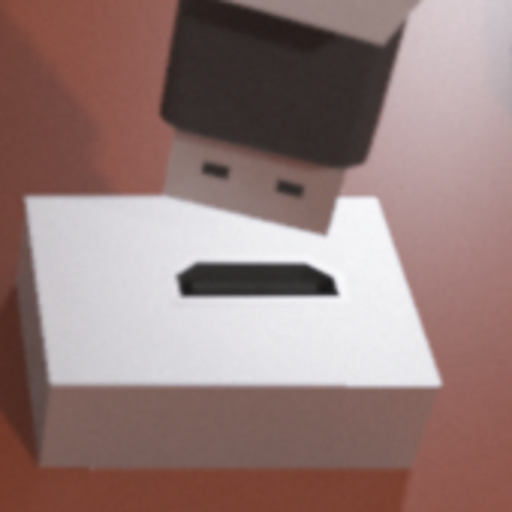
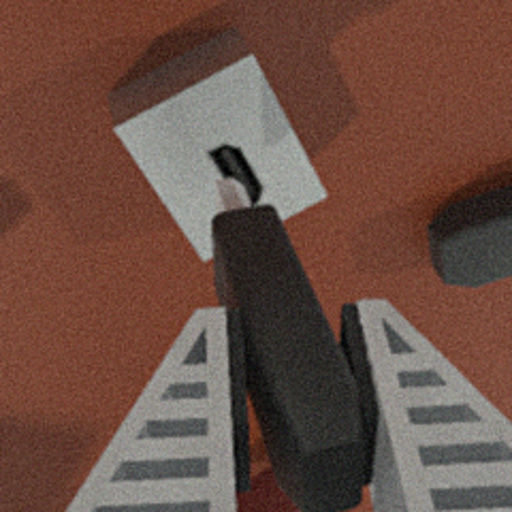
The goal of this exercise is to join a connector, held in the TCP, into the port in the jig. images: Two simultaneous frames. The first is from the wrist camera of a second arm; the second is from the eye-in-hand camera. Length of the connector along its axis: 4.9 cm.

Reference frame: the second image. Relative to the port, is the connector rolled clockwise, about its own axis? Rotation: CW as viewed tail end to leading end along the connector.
Yes
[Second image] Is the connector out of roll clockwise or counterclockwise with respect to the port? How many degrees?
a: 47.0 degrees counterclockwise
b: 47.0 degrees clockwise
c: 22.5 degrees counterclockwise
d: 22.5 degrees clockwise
d
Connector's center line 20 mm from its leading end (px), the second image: [264, 301]
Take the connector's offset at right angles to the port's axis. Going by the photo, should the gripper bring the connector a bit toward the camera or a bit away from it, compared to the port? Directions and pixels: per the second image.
A bit away from the camera, 2.7 mm.
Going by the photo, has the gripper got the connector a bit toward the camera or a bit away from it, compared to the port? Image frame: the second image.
A bit toward the camera, 2.7 mm.
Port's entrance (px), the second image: [238, 175]
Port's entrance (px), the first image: [256, 279]
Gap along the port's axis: 11.6 mm
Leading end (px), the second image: [230, 213]
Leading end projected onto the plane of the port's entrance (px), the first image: [227, 303]
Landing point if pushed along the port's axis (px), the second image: [214, 171]
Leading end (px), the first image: [249, 203]
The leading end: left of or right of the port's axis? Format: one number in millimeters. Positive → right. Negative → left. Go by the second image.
-3.6
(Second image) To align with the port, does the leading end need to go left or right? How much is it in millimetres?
3.6 mm right
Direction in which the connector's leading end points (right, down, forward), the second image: [-0.22, -0.48, 0.85]
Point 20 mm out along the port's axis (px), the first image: [298, 100]
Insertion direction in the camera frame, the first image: [-0.01, 0.72, 0.69]
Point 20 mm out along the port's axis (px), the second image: [271, 251]
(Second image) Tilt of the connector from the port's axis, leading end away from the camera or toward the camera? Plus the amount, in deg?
0.0 degrees
